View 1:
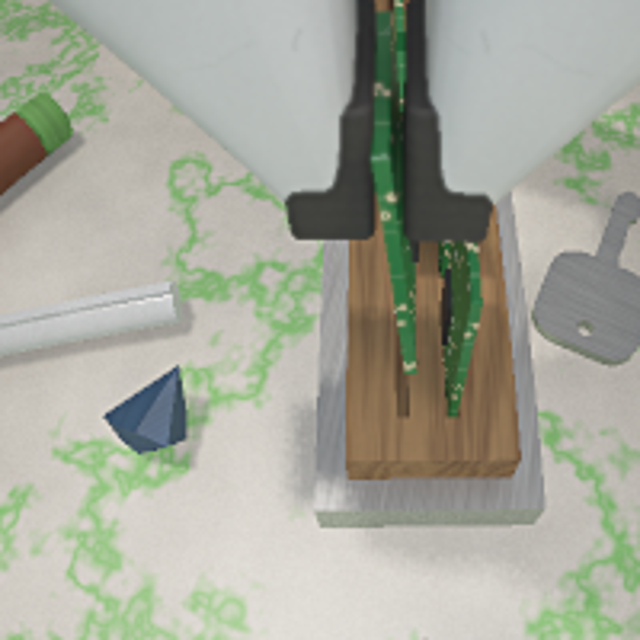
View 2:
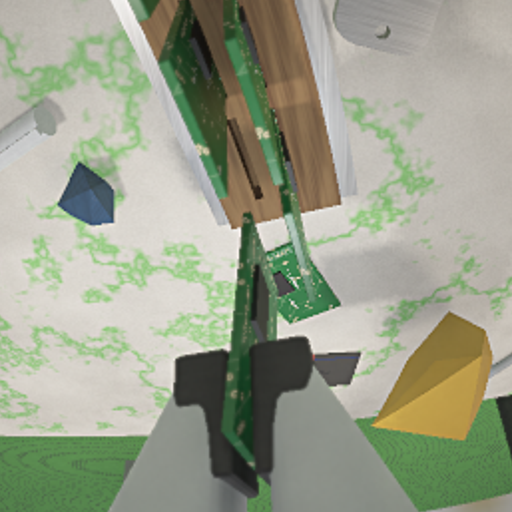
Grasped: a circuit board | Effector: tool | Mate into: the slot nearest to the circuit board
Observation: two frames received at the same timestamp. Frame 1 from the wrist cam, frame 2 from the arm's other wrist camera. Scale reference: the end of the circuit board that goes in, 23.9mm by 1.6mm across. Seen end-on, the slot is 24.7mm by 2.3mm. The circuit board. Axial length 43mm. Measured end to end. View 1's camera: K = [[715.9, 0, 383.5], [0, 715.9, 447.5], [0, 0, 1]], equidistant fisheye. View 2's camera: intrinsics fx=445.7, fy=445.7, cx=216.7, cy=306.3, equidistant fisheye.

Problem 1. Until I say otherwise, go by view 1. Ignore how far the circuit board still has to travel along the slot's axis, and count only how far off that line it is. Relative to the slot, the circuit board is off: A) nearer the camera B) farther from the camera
A
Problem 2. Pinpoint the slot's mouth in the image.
[401, 356]
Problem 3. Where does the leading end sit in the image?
[410, 302]
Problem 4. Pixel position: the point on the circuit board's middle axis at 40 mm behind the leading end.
[384, 95]
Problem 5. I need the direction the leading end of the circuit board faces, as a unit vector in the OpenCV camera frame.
[0.10, 0.36, 0.93]
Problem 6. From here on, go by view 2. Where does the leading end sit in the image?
[262, 254]
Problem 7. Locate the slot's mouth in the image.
[246, 161]
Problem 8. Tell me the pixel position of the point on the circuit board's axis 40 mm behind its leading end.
[250, 442]
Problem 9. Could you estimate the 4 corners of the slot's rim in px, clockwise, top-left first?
[225, 120], [235, 117], [264, 198], [255, 200]
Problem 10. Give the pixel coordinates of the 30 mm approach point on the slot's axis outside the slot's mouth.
[252, 246]
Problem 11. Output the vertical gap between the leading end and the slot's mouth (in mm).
27.0 mm
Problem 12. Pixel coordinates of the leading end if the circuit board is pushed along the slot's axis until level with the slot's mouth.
[255, 178]
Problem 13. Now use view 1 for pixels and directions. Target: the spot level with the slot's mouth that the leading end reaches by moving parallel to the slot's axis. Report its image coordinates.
[405, 383]
